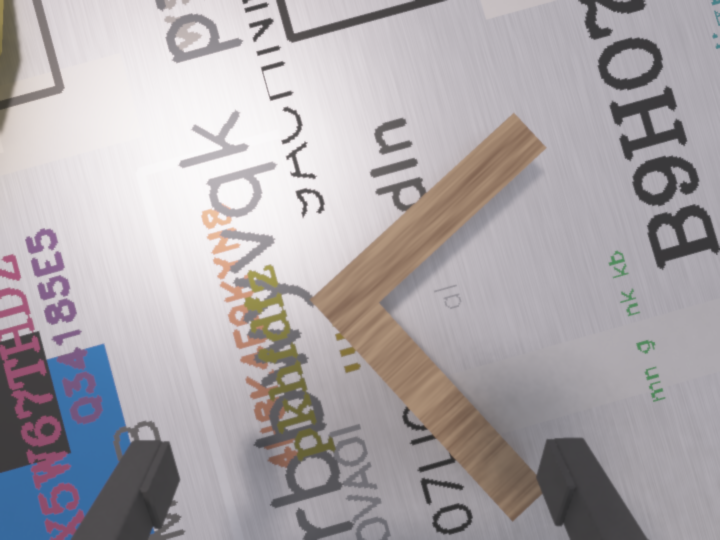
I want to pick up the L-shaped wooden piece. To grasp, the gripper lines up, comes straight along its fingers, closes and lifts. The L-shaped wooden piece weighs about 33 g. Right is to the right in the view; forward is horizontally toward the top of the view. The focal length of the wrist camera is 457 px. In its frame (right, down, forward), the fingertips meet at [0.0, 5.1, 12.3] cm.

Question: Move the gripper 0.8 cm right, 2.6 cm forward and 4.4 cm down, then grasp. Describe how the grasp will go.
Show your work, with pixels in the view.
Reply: Open fingertips: [245, 341] and [513, 340]
Their height above the table: 0.8 cm
Way in: clear.
The fingers overlap it by 1.5 cm from their tips.
Width at the pads: 3.8 cm
Once gripped, the pads press on it head-on.
Weight: about 33 g
Center of mass: [432, 309]
The pads can hold that.
Answer: It's held firmly, and lifts cleanly.

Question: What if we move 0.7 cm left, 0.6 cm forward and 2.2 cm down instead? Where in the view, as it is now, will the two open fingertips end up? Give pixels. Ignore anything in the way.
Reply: [183, 413] and [491, 411]

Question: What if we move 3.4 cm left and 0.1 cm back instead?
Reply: [49, 463] and [414, 461]

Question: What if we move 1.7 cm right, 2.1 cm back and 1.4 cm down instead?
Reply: [249, 515] and [578, 512]

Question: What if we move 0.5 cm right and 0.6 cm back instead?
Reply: [192, 482] and [557, 480]

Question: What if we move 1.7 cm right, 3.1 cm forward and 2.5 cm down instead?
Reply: [259, 334] and [560, 333]
